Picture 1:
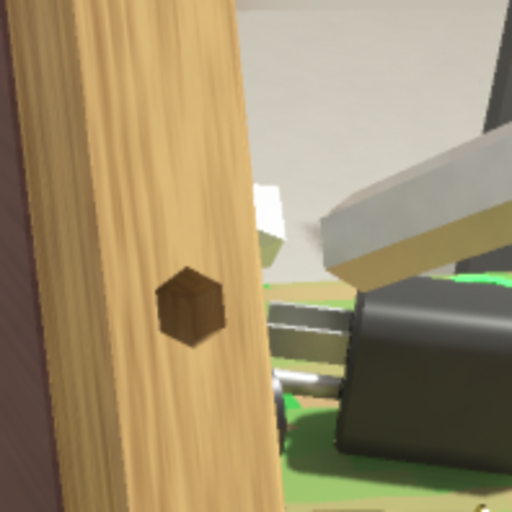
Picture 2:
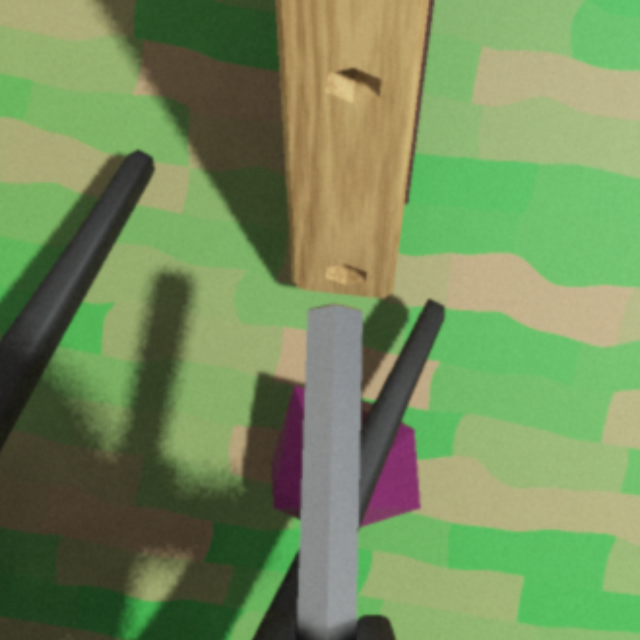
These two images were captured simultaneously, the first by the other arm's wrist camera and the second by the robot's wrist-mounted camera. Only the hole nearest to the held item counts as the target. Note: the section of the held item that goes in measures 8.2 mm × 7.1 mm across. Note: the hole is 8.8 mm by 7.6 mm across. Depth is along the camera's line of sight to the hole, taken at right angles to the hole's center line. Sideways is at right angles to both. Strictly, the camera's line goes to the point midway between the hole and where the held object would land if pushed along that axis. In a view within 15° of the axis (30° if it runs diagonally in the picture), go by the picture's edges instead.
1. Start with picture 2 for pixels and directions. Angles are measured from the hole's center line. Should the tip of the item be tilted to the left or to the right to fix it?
The tip should be tilted to the right.
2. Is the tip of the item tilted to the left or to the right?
The tip is tilted to the left.
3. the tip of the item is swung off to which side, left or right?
left
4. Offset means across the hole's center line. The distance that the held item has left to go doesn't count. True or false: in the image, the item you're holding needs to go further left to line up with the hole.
True
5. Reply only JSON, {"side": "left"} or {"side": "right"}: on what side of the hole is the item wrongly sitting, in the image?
{"side": "right"}
